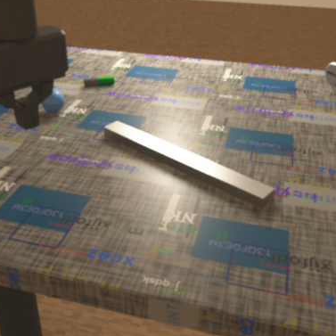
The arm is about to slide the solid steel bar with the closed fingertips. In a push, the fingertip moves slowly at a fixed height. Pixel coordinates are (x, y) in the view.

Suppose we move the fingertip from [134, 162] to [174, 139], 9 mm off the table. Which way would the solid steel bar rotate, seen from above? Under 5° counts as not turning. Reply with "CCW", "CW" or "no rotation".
CW
